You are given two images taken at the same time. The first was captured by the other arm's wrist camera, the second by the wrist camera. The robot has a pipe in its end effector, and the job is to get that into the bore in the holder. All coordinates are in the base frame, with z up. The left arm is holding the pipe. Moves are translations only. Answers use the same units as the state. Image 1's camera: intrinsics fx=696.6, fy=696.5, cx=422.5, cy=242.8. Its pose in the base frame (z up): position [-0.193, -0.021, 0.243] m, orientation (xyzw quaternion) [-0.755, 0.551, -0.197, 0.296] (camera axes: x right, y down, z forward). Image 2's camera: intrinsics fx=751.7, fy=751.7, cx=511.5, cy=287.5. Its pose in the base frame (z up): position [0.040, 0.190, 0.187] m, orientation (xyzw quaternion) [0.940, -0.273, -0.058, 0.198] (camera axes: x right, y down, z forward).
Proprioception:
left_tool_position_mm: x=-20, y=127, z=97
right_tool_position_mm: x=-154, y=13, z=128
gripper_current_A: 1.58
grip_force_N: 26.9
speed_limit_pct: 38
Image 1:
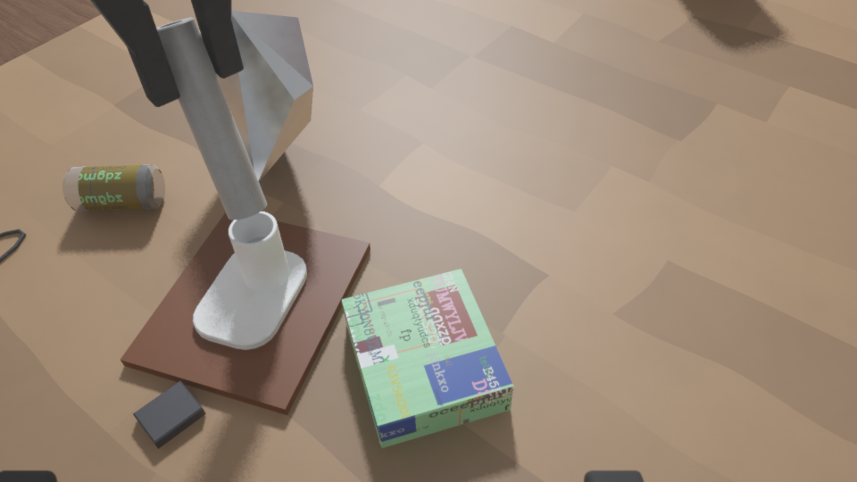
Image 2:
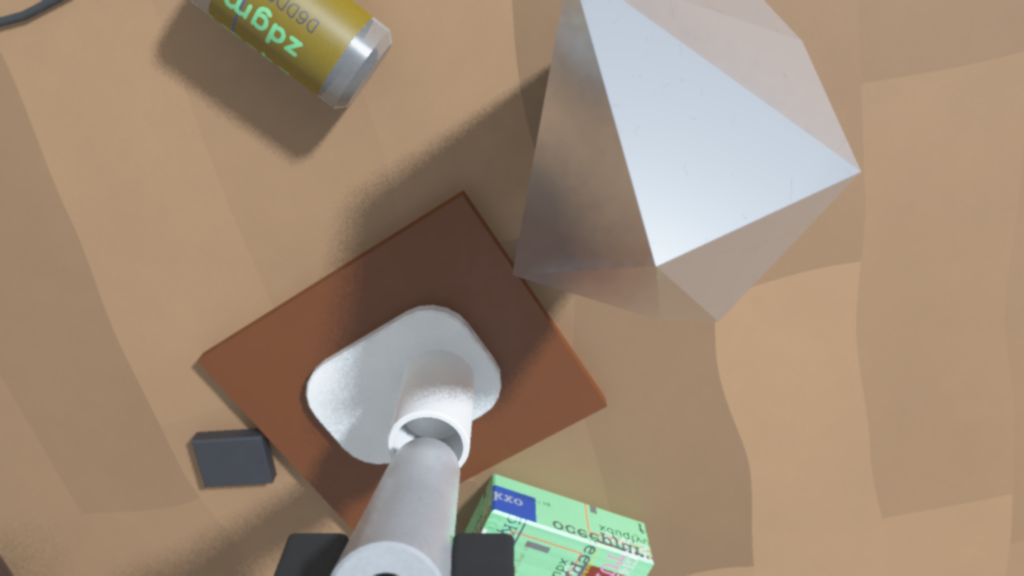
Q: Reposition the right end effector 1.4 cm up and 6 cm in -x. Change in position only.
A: x=-60, y=0, z=14
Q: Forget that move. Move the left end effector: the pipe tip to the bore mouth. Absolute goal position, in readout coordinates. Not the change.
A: x=-20, y=127, z=87
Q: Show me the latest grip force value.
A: 26.9 N
